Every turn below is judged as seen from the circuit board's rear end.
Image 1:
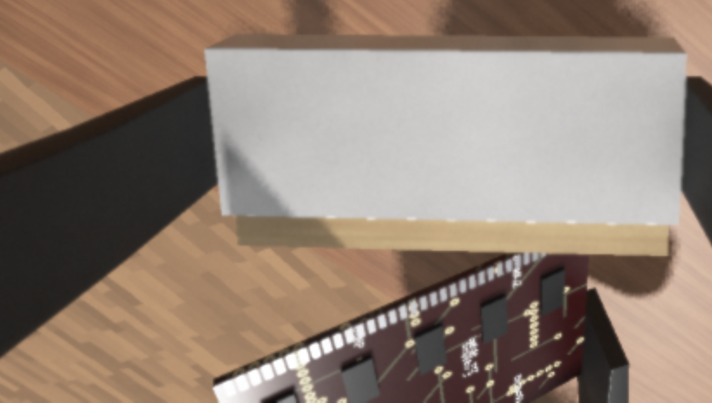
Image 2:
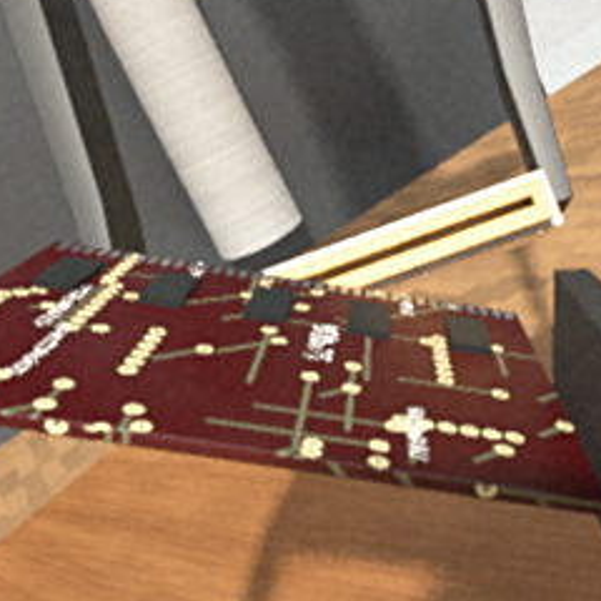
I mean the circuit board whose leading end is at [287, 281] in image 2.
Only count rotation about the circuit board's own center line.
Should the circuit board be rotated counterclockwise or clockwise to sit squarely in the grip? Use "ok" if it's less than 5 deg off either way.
counterclockwise
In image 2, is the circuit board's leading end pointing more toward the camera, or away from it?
away
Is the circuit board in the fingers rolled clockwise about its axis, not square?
yes
